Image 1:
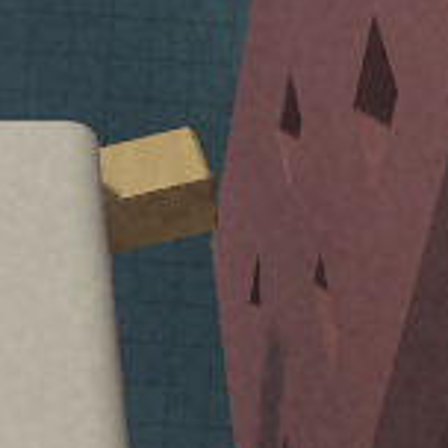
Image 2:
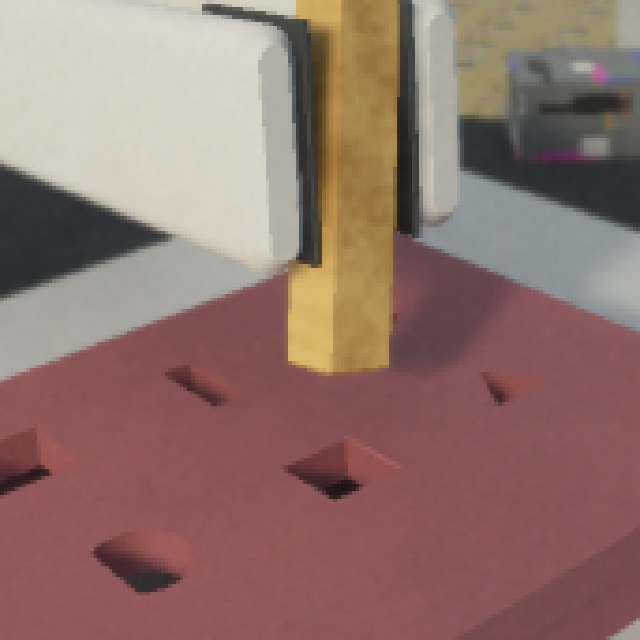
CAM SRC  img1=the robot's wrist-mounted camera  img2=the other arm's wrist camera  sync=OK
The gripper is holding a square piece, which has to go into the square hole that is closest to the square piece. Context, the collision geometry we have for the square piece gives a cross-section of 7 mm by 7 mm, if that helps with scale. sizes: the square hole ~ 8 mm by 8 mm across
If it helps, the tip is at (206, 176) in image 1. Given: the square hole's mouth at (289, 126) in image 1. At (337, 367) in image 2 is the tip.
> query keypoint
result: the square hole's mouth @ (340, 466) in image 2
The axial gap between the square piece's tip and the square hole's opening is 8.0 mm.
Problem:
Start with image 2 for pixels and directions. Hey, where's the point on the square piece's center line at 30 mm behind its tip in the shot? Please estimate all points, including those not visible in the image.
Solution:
(346, 60)
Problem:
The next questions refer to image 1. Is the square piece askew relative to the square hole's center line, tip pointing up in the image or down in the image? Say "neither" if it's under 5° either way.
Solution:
up
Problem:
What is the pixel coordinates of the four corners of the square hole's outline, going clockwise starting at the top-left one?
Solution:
(289, 68), (300, 122), (288, 185), (277, 129)
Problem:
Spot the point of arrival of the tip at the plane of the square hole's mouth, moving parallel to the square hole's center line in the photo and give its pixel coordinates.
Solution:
(289, 182)
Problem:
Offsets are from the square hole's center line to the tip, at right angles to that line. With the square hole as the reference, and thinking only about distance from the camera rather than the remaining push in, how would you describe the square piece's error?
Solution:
Closer to the camera than the target
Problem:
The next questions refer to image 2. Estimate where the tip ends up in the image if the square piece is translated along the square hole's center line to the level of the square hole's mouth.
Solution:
(341, 438)
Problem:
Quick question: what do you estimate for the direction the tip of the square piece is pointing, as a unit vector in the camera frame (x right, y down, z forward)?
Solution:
[-0.01, 0.98, 0.21]
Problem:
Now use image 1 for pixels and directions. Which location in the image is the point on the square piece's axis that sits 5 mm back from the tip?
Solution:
(156, 188)
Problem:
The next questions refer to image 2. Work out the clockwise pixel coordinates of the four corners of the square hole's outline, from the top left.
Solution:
(282, 466), (345, 436), (398, 467), (335, 498)
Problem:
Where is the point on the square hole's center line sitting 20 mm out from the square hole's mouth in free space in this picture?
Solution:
(330, 280)
